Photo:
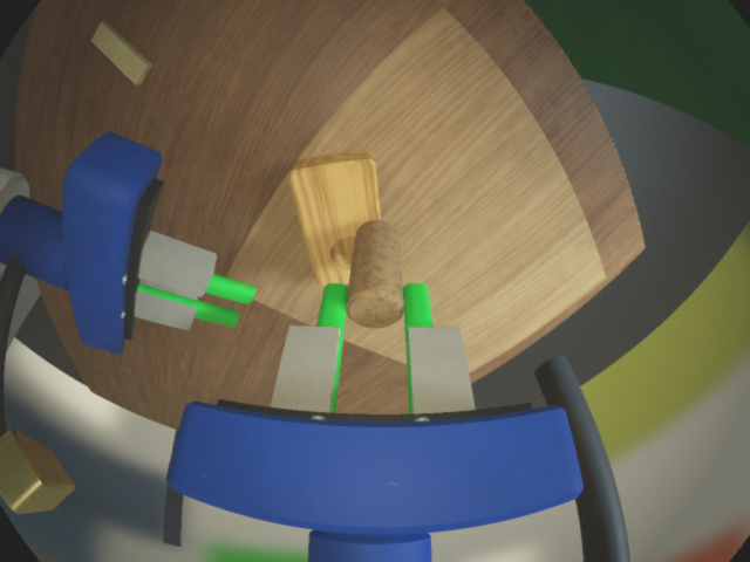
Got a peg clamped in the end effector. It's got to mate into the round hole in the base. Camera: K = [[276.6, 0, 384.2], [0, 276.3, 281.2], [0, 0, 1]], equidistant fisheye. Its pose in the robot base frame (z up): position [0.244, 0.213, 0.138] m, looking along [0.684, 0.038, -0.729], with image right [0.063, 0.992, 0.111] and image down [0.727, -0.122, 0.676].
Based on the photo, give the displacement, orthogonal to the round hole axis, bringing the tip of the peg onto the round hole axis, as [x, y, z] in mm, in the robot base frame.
[13.6, -19.4, 0.0]
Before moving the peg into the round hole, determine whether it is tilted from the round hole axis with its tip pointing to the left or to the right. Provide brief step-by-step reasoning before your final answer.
Tip at (377, 236)
50 mm back along its center line: (375, 289)
If it were straight, that would be at (385, 288)
The difference has a component of 10.5 px to the left
At about 1.87 px/mm, that's 10.5 / 1.87 = 5.6 mm
Its tail end leans asin(5.6 / 50) = 6° that way, so its tip points to the right
Final answer: right
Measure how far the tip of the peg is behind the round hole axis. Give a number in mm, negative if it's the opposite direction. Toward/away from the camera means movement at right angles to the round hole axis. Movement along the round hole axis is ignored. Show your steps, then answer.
Tip at (377, 236), round hole at (351, 254)
Gap along the axis ≈ 2.5 mm
Pushed straight in, it lands at (377, 234)
Its miss has a component of 16.9 px toward the viewer
Scale that way ≈ 1.18 px/mm
Offset = 16.9 / 1.18 = 14.3 mm
Final answer: -14.3
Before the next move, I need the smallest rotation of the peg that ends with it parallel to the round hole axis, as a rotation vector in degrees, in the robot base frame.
[-6, -1, 0]
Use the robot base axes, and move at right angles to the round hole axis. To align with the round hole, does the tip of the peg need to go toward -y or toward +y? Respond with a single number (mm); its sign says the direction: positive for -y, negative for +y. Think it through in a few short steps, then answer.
Move to the right ≈ -18.9 mm, along [0.04, 1.00, 0.00]
Move away from the viewer ≈ 14.3 mm, along [1.00, -0.04, 0.00]
y: -18.9 × 1.0 + 14.3 × -0.04 = -19.5 mm
Final answer: +19.5
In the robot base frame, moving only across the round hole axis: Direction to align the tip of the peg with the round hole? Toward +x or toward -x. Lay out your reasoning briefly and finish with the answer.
Move to the right ≈ -18.9 mm, along [0.04, 1.00, 0.00]
Move away from the viewer ≈ 14.3 mm, along [1.00, -0.04, 0.00]
x: -18.9 × 0.04 + 14.3 × 1.0 = 13.5 mm
Final answer: +x
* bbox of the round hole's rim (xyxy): [330, 236, 372, 269]
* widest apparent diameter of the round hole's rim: 42 px
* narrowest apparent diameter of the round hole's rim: 33 px
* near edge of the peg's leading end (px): (376, 220)
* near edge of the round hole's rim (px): (349, 236)
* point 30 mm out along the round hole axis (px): (352, 282)
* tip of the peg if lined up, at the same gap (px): (351, 256)
